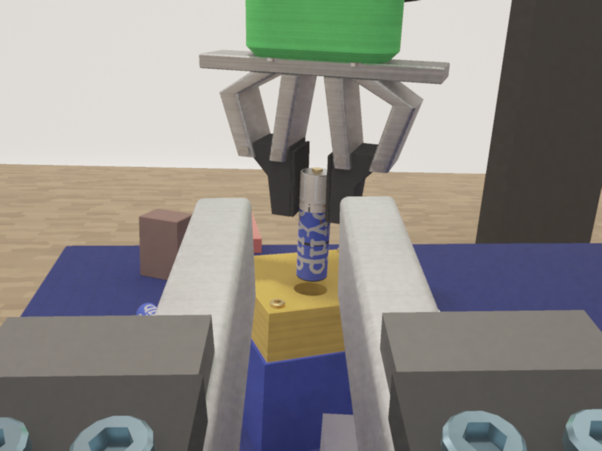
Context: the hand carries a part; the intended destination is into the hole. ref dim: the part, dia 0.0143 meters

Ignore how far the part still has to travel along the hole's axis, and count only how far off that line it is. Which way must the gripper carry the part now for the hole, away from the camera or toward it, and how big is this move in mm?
Toward the camera, 4.7 mm.
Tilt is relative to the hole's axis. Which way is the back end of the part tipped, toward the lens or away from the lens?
Toward the lens
